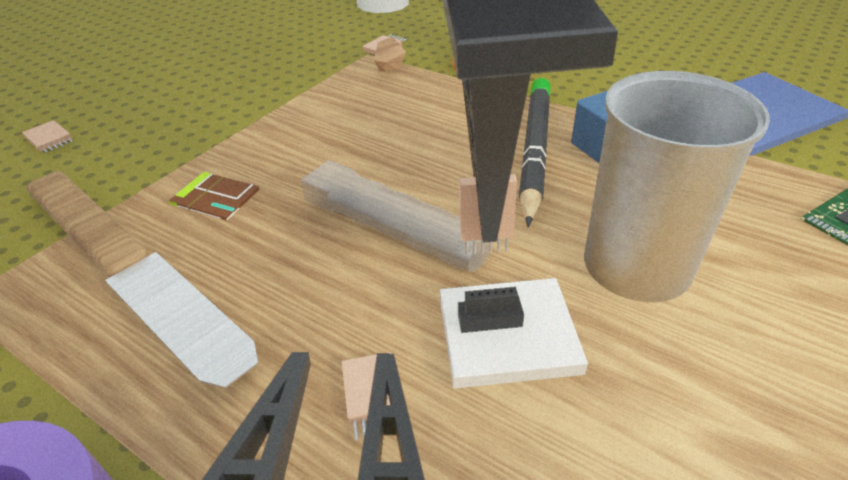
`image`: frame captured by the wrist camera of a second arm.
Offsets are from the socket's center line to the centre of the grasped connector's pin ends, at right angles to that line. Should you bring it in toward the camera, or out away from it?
In toward the camera
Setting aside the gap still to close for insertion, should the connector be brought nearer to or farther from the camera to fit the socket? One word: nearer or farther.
nearer
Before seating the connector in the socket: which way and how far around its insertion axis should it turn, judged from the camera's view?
counterclockwise 3°
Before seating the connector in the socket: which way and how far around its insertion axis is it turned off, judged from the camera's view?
clockwise 3°
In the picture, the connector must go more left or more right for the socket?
More right
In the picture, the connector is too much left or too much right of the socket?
Too much left
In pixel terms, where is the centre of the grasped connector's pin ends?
(486, 251)
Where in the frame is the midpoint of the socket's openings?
(491, 292)
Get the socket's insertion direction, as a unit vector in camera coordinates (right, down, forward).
[0.03, 0.75, 0.67]
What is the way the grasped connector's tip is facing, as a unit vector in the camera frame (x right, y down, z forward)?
[0.05, 0.76, 0.64]
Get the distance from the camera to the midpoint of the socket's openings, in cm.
18.3 cm
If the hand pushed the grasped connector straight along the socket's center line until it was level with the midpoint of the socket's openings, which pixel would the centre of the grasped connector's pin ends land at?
(485, 275)
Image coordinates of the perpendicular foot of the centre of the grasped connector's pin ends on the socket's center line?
(493, 269)
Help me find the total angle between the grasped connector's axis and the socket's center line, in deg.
2
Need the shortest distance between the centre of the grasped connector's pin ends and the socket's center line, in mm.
8
